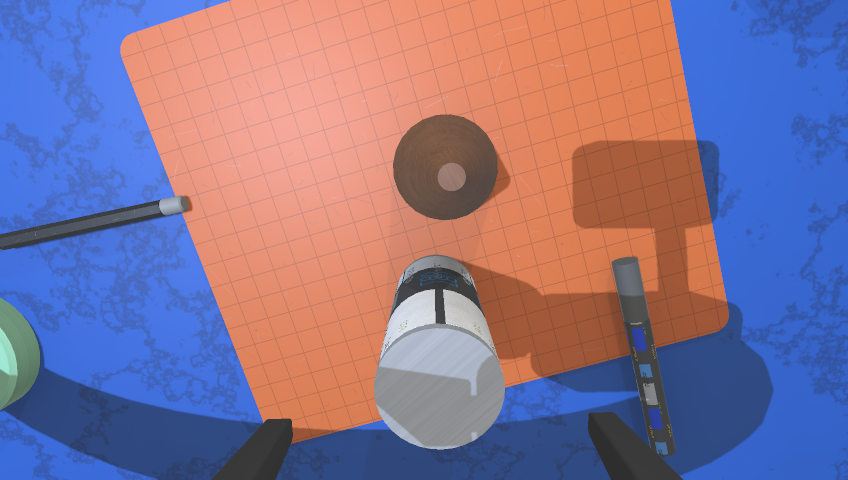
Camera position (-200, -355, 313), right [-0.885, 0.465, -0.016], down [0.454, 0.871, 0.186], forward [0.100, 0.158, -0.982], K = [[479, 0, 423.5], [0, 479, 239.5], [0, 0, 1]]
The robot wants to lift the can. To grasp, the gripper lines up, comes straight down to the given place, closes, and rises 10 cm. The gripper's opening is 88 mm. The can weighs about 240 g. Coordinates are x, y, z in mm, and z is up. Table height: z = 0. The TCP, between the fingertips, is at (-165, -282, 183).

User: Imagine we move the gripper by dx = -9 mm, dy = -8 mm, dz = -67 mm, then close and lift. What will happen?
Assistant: It slips out as the fingers close.
